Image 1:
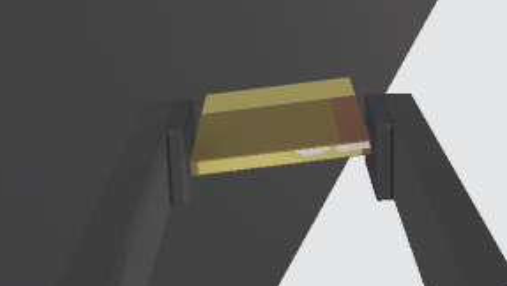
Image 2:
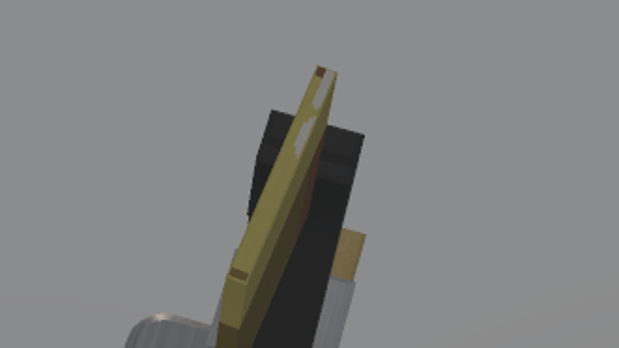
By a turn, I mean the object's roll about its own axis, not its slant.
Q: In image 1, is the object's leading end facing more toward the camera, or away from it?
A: Away

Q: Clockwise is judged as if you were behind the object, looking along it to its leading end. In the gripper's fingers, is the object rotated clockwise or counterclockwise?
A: Counterclockwise

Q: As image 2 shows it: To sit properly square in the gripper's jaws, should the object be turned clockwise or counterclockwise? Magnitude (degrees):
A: Counterclockwise, 6 deg

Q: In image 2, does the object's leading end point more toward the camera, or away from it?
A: Toward
